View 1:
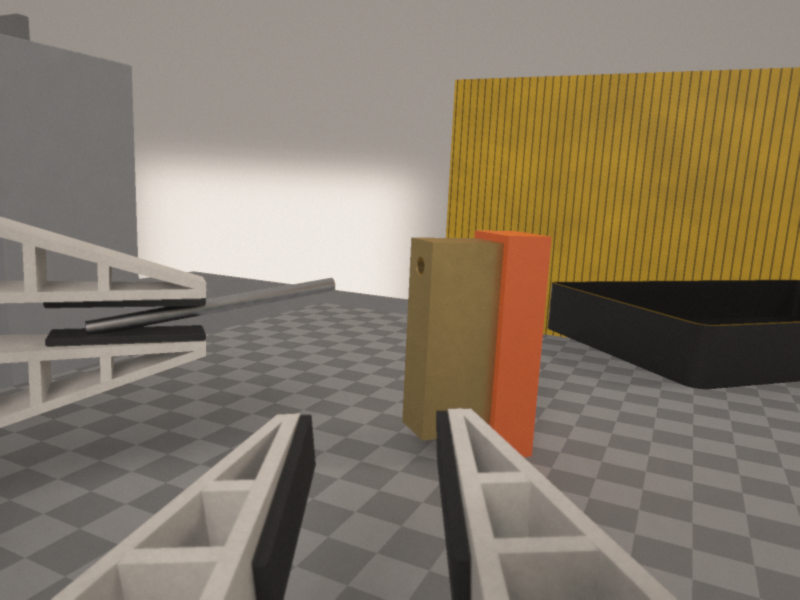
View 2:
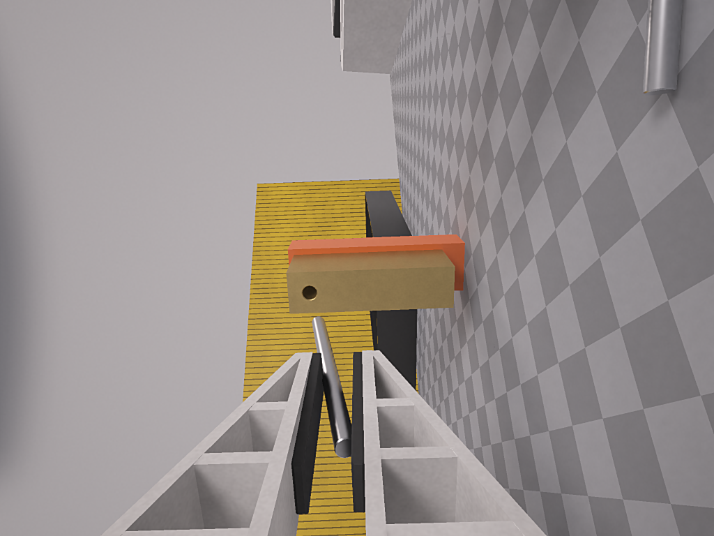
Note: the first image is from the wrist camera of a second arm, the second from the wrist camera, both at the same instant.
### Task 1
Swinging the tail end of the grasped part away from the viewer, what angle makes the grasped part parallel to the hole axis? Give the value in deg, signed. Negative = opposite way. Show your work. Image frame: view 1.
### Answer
If it were straight, the grasped part would be seen about 74° from end-on
It's seen about 71° from end-on
Its tail end leans 74 - 71 = 3° toward the viewer, so its tip points away from the viewer
Answer: 3
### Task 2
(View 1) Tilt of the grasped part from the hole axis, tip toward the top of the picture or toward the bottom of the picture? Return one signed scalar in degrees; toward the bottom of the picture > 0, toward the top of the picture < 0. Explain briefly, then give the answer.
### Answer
Tip at [333, 284]
50 mm back along its center line: [161, 315]
If it were straight, that would be at [158, 287]
The difference has a component of 27.4 px toward the bottom of the picture
At about 3.64 px/mm, that's 27.4 / 3.64 = 7.5 mm
Its tail end leans asin(7.5 / 50) = 9° that way, so its tip points toward the top of the picture
Answer: -9
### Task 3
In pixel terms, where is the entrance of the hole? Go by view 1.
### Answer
[420, 265]
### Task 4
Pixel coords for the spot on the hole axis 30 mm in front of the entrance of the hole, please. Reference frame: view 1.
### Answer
[331, 266]
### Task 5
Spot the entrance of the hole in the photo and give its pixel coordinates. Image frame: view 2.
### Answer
[309, 293]
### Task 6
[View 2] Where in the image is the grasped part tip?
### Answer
[318, 322]
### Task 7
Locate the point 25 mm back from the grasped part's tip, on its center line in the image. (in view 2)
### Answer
[325, 352]
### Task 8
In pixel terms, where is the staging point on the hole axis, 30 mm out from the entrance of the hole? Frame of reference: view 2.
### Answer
[301, 325]
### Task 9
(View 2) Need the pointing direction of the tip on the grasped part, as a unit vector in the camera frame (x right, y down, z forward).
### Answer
[-0.16, -0.22, 0.96]
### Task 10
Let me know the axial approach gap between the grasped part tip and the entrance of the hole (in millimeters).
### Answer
29.3
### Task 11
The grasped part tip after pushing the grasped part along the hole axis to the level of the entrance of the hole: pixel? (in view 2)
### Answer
[323, 291]
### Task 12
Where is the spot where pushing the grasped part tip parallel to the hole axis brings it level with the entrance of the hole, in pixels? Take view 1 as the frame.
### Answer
[419, 282]
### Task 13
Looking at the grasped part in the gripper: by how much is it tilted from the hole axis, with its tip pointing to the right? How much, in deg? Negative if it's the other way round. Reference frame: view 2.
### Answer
-7
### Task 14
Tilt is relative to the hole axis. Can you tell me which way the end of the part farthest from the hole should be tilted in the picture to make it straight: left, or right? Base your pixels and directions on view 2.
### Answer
Left
